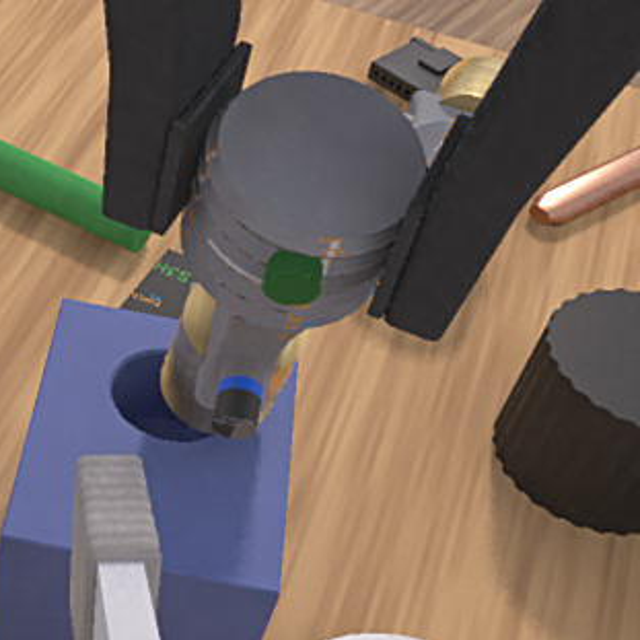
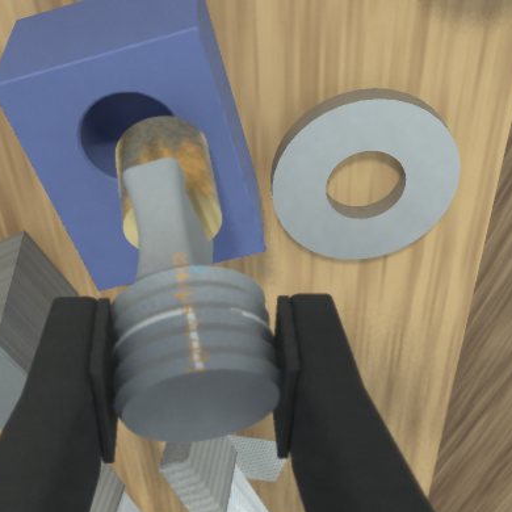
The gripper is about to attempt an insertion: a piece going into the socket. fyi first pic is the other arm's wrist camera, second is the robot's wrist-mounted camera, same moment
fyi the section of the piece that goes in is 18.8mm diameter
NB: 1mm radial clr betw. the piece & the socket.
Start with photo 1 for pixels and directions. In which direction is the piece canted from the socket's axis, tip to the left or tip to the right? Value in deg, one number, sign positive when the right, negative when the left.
-4

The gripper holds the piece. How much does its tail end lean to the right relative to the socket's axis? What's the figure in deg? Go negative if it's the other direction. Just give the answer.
4

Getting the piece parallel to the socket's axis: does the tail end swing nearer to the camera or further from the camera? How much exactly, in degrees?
further, 15°

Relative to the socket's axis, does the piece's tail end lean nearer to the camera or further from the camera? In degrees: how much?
nearer, 15°

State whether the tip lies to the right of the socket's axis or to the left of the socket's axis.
right

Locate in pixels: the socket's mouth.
[173, 393]

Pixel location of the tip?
[216, 386]

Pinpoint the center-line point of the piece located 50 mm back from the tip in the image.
[302, 195]

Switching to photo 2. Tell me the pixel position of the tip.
[161, 149]

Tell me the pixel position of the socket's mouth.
[130, 140]

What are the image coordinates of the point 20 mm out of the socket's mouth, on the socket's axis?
[125, 194]

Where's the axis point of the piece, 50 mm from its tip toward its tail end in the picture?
[194, 363]

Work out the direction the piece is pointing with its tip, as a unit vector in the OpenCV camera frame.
[-0.17, -0.83, 0.53]

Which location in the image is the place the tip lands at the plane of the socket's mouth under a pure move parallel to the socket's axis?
[161, 137]

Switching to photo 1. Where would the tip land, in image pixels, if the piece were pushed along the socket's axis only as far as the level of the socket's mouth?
[210, 406]

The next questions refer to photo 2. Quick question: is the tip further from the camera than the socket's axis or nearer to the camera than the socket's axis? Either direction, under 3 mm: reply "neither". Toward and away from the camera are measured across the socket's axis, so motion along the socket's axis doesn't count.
neither

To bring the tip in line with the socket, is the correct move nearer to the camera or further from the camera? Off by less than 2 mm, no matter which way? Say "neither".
neither
